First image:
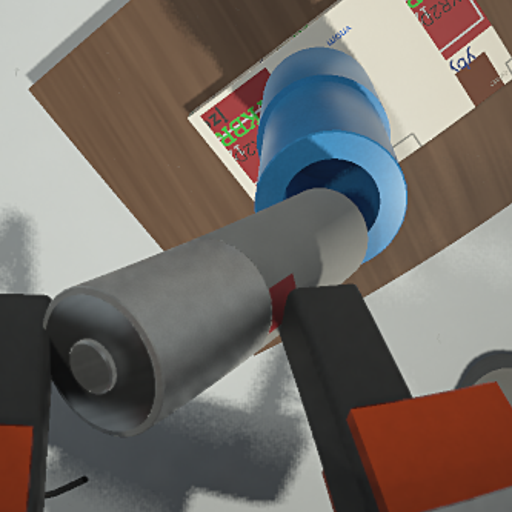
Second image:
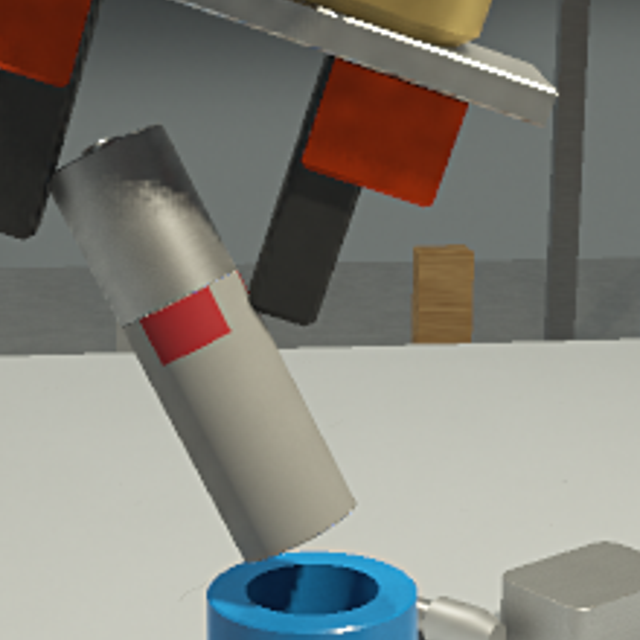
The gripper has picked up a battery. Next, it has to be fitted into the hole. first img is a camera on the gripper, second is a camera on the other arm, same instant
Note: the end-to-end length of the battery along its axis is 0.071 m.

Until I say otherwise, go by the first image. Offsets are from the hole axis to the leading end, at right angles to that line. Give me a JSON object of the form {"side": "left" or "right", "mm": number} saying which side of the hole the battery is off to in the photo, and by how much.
{"side": "left", "mm": 2}

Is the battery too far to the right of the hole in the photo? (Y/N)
N

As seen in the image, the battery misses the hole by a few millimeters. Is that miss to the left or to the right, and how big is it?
To the left, 2 mm

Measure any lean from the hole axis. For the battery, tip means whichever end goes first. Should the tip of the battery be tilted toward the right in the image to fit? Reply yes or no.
no

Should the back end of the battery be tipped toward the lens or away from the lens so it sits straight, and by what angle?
Away from the lens, 16°

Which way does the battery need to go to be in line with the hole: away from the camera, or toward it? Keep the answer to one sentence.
It needs to go toward the camera.

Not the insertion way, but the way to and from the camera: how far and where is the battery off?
2 mm too far from the camera
